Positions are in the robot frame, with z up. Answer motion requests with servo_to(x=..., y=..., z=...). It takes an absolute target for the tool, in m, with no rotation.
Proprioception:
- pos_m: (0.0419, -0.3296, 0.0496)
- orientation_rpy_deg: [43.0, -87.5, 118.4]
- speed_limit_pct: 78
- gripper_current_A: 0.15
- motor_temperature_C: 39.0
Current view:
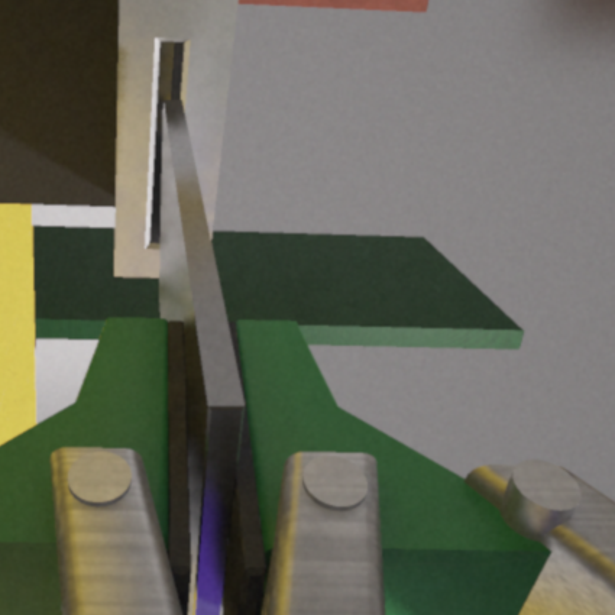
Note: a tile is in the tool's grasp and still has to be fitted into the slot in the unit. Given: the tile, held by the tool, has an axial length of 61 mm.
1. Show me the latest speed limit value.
78%
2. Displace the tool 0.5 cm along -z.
servo_to(x=0.0419, y=-0.3296, z=0.0446)
